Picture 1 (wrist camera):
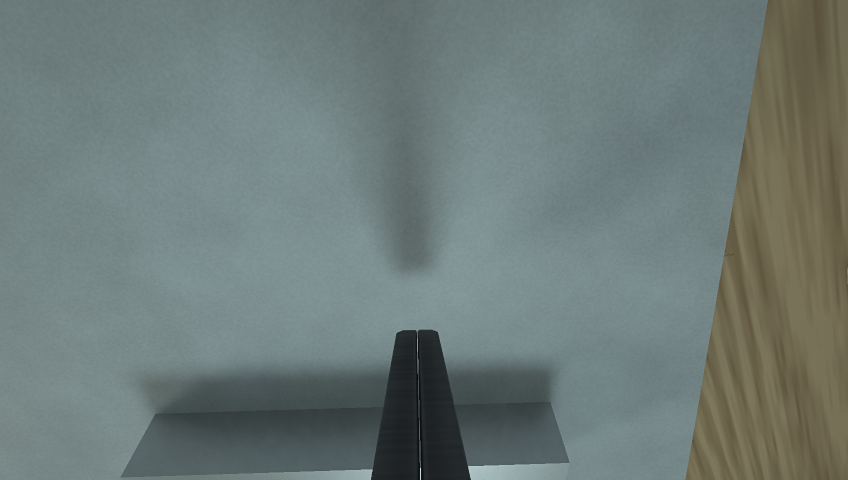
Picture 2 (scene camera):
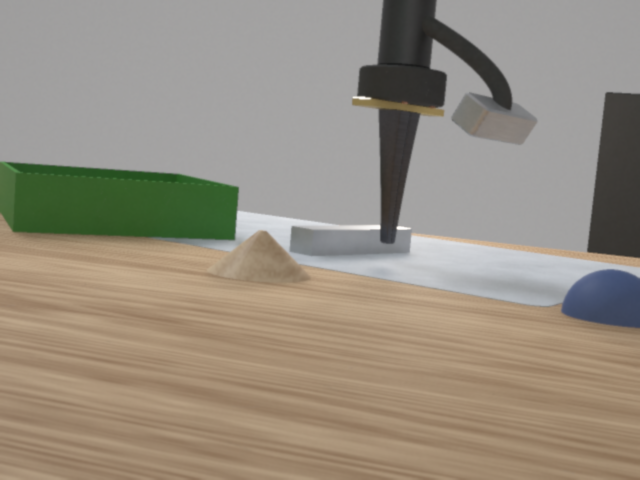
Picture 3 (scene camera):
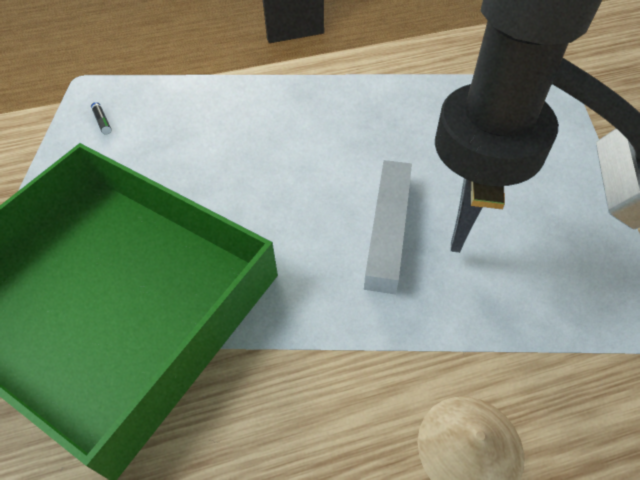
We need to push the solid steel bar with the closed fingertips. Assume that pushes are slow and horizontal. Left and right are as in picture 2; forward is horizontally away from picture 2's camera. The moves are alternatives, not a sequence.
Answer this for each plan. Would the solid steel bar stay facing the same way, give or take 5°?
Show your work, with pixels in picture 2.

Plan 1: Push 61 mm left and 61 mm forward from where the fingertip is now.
Center of mass: (353, 239)
Path: (387, 243) to (312, 230)
Looking along the push, its line passes 21 mm left of the center of mass.
Pushing on the left turns it clockwise.
Answer: No.

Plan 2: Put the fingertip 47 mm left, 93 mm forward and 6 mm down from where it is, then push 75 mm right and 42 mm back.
Center of mass: (353, 239)
Path: (327, 235) to (413, 247)
Looking along the push, its line passes 23 mm left of the center of mass.
Pushing on the left turns it clockwise.
Answer: No.

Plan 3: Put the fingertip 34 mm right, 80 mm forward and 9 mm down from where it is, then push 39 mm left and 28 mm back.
Center of mass: (353, 239)
Path: (417, 246) to (375, 246)
Looking along the push, its line passes 13 mm left of the center of mass.
The fingertip meets that side 80° from head-on, so it slides along it, and the force ends up near the center of mass.
Answer: Yes.

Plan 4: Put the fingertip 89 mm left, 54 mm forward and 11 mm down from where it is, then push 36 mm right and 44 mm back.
Center of mass: (353, 239)
Path: (279, 241) to (320, 250)
Looking along the push, its line passes 50 mm right of the center of mass.
Pushing on the right turns it counterclockwise.
Answer: No.

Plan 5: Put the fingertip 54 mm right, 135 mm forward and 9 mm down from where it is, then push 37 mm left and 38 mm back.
Center of mass: (353, 239)
Path: (431, 242) to (397, 243)
The line of the push goes through the center of mass.
That leaves almost no lever to turn it.
Answer: Yes.

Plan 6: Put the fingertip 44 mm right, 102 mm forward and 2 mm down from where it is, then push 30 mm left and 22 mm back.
Center of mass: (353, 239)
Path: (426, 237) to (395, 237)
Looking along the push, its line passes 2 mm left of the center of mass.
That leaves almost no lever to turn it.
Answer: Yes.
